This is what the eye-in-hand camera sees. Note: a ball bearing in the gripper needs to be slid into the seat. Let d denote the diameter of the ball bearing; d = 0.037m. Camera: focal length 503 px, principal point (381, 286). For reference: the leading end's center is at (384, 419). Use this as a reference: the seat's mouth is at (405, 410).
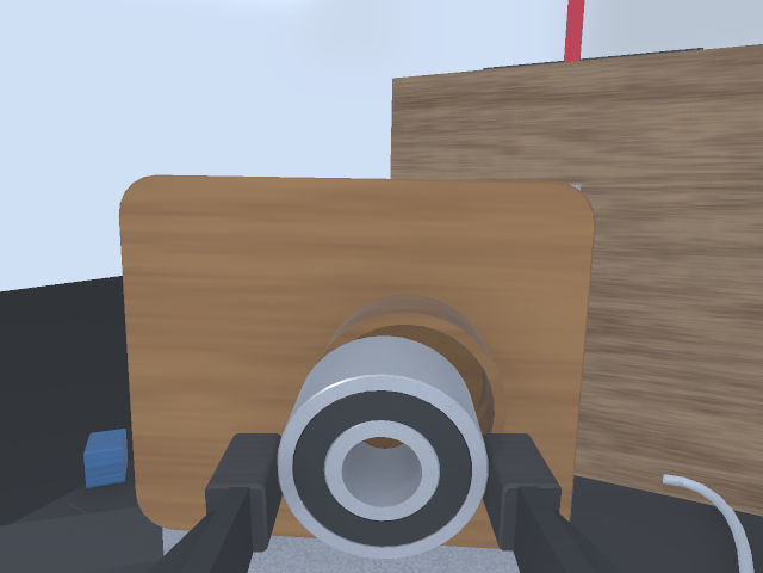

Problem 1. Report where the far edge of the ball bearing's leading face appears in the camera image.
(378, 494)

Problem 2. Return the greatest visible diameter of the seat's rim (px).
176 px

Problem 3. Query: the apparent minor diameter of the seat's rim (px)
166 px

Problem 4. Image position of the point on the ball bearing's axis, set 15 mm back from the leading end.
(382, 461)

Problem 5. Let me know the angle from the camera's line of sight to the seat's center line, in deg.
23°

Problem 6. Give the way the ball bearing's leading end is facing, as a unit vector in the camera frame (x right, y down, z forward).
[0.03, -0.26, 0.97]

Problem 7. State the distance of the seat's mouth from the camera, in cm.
11.0 cm

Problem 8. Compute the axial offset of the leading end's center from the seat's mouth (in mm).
2.2 mm

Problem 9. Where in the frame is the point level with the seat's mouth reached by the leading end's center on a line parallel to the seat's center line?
(385, 414)

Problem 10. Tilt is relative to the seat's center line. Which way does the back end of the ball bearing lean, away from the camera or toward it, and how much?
Away from the camera, 6 degrees.

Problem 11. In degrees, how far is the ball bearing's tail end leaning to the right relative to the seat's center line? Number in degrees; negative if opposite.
2

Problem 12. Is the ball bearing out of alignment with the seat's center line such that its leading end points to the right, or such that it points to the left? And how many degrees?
Left, 2°

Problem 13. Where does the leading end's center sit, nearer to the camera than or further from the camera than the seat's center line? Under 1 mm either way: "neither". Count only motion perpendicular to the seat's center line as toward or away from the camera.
Further
